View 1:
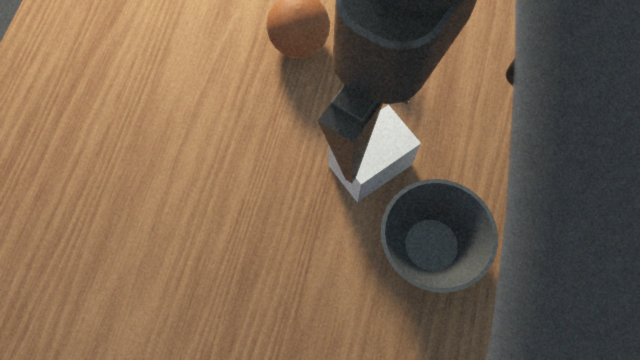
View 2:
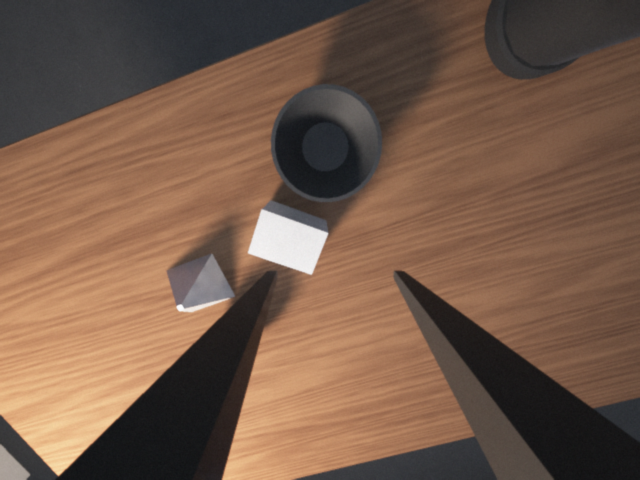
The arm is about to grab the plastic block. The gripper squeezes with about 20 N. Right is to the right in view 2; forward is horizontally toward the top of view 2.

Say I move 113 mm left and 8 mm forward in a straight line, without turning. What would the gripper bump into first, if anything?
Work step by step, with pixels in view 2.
Path of the gripper's tip: (335, 273) to (125, 260)
Height above the table: 147 mm to 147 mm
Nothing is in the way.
Answer: Nothing
